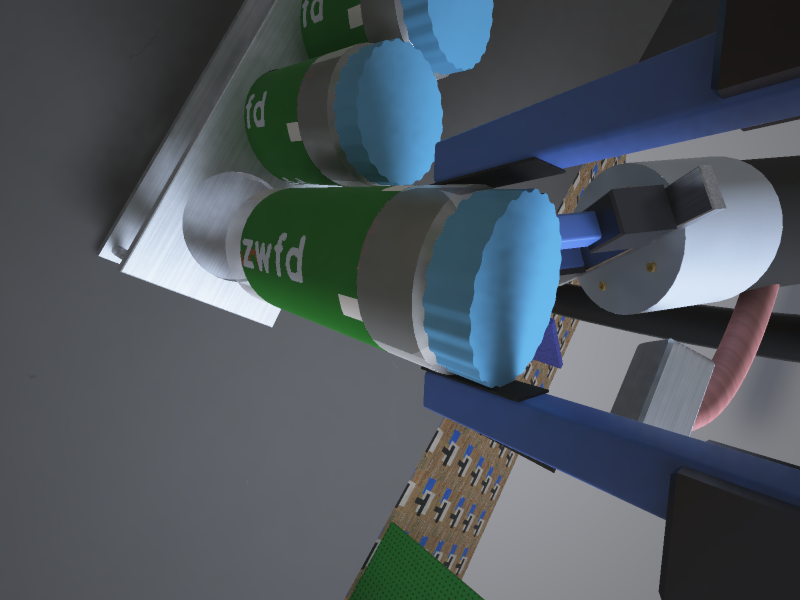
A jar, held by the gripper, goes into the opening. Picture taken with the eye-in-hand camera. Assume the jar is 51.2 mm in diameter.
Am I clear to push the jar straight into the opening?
No. Swing the jar's back end 2.3° down in the image, pivoting on its leading end. Move the jar 4 mm up in the image and 6 mm toward the camera. Then slide it straight in.
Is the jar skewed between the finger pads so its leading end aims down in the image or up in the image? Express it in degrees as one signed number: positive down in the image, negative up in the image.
-7.0
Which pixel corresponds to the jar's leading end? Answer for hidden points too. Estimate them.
(282,247)
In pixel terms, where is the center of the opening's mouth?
(242,229)
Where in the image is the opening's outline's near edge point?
(183,213)
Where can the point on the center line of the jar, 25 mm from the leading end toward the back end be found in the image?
(314,253)
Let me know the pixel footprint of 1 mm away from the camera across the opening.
2.1
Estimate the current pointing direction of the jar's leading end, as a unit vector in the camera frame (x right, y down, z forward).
[-0.74, -0.20, 0.64]
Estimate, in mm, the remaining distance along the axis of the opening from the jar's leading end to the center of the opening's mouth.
27 mm
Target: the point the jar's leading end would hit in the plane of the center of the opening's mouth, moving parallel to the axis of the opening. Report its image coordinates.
(253,240)
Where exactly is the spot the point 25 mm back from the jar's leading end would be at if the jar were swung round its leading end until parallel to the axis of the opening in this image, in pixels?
(315,256)
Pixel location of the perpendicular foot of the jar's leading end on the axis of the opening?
(271,235)
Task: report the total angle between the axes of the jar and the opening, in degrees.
2.9
